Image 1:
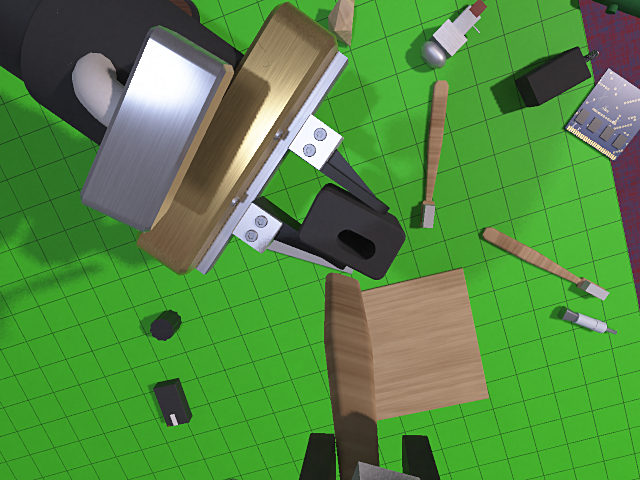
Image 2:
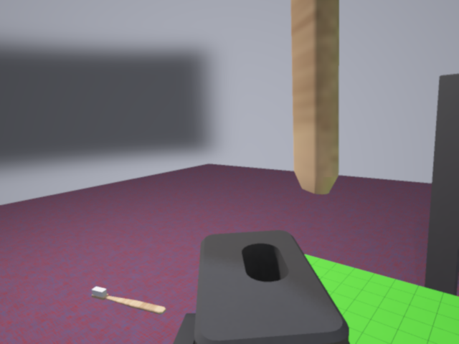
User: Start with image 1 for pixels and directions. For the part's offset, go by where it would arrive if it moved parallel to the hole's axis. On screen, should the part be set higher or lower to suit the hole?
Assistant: higher

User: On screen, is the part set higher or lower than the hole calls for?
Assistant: lower

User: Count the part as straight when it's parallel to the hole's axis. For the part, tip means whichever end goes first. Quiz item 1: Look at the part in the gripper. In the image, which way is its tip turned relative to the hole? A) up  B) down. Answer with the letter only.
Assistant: A

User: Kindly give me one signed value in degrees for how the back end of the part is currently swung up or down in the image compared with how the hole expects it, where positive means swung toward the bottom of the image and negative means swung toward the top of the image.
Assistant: +2°

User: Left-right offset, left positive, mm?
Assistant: 5 mm

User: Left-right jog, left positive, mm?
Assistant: -5 mm

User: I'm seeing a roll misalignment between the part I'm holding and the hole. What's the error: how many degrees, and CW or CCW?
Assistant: 10° CCW

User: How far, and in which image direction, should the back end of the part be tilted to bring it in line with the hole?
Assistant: 4° to the left

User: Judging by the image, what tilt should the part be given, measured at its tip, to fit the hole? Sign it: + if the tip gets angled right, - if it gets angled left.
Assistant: 4°

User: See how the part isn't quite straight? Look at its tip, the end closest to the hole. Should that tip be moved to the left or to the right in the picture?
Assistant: Right
